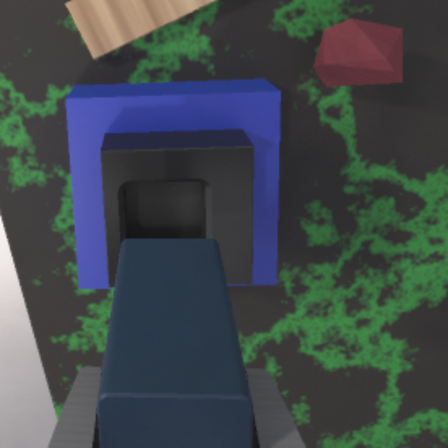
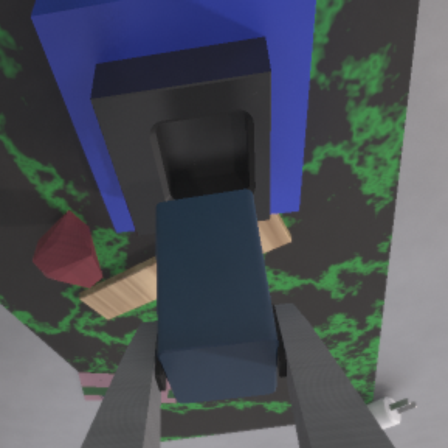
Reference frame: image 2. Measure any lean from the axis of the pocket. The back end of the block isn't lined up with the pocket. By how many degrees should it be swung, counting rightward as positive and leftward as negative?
-2.2°
